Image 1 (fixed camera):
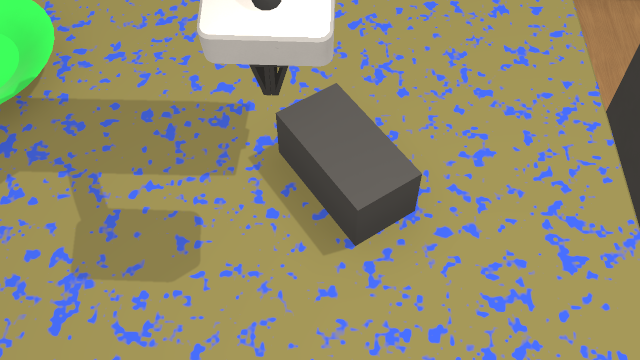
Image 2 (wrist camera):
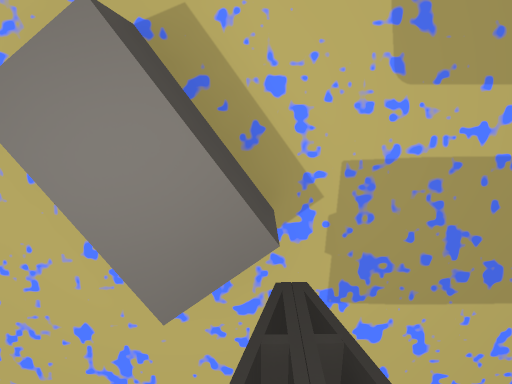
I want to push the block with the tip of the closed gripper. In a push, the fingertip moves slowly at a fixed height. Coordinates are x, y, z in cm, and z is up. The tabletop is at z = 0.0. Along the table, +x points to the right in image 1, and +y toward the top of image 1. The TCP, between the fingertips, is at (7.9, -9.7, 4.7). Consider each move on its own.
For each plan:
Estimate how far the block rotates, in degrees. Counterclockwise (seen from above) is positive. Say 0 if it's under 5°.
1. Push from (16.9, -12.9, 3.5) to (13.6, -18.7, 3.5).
-44
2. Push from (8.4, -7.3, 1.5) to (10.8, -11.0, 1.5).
0
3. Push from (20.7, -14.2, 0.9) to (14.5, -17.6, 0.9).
-38
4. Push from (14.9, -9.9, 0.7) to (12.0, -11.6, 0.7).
30
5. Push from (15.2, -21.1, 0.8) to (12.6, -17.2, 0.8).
-21
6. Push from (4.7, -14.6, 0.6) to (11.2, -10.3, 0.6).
-45
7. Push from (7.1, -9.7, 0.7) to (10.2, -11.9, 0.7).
0
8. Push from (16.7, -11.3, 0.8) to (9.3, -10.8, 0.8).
40
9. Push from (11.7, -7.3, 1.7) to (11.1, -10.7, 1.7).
9
